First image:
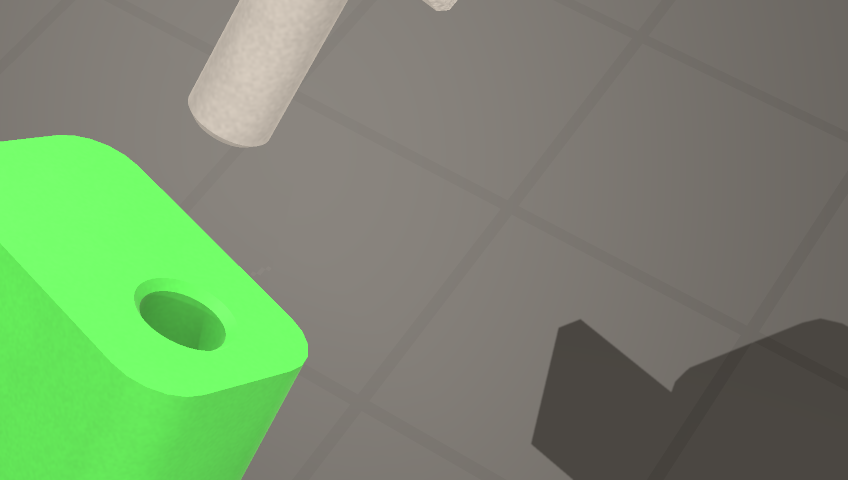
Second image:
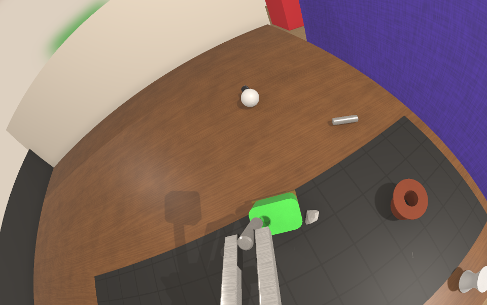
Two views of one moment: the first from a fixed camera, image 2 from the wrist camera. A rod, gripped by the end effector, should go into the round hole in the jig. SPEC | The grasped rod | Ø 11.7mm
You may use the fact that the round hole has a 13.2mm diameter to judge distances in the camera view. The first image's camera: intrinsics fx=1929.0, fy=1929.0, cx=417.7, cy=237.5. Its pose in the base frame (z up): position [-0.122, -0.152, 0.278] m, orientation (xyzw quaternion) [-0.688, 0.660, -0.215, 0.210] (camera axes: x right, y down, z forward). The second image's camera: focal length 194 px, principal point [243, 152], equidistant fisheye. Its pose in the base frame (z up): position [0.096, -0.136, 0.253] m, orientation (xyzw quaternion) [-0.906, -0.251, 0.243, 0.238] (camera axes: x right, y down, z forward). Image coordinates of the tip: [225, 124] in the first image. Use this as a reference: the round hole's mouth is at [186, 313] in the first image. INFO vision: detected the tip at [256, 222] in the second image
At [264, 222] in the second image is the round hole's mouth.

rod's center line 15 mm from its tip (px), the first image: [275, 32]
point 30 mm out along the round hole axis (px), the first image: [270, 145]
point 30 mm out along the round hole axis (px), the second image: [260, 232]
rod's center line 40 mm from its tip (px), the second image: [246, 240]
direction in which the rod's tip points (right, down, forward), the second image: [0.25, 0.01, 0.97]
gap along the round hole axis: 35 mm
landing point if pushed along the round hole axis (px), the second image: [261, 212]
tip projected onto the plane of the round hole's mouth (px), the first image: [127, 328]
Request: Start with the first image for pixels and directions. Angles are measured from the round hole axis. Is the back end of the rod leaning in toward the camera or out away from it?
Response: toward
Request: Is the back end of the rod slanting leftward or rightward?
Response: It slants rightward.
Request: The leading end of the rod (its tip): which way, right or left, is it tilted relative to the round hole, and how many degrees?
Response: Left, 3°
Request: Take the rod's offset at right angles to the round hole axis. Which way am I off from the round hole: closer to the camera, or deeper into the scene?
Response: Closer to the camera.
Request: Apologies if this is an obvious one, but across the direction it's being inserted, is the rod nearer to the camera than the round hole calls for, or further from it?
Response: nearer
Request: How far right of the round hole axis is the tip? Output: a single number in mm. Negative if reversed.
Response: -6
